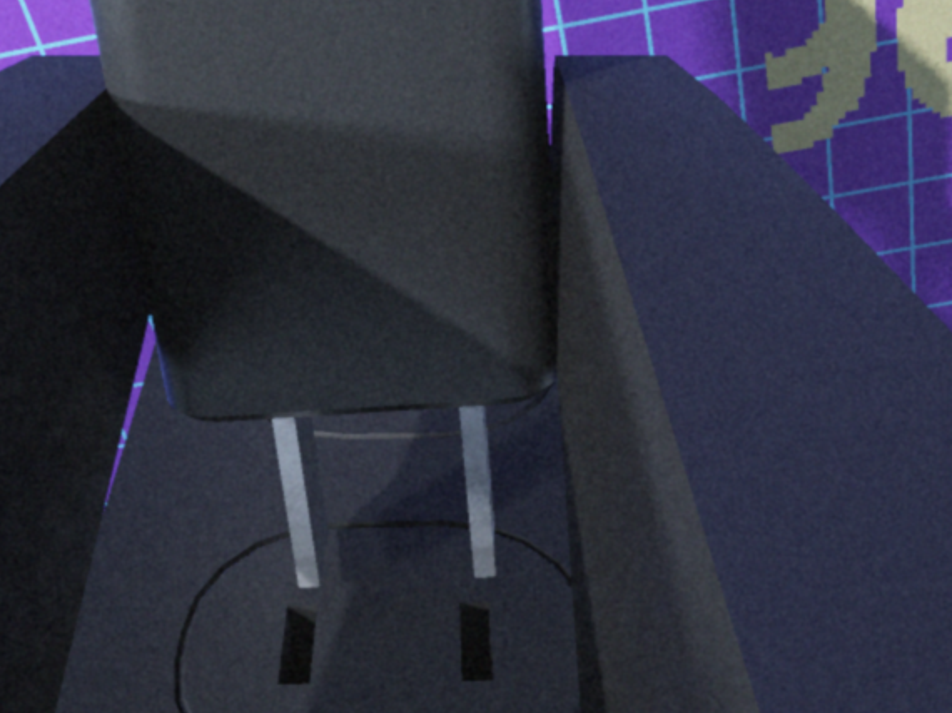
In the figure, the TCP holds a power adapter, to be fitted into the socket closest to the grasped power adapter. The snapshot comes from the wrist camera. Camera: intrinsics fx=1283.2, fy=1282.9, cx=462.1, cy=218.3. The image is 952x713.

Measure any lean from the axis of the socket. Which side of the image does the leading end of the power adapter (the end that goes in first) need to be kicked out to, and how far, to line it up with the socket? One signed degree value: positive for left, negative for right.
4°
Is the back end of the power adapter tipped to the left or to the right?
left
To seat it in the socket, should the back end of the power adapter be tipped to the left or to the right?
right
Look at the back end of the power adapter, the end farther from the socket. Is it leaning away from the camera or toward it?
Away
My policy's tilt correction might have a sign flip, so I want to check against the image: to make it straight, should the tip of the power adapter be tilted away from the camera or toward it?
The tip should be tilted away from the camera.
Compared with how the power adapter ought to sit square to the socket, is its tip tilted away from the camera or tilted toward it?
Toward it
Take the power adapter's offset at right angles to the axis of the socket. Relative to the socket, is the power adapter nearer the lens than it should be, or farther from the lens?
Farther
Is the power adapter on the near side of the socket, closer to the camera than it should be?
No
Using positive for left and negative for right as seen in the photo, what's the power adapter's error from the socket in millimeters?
-1 mm
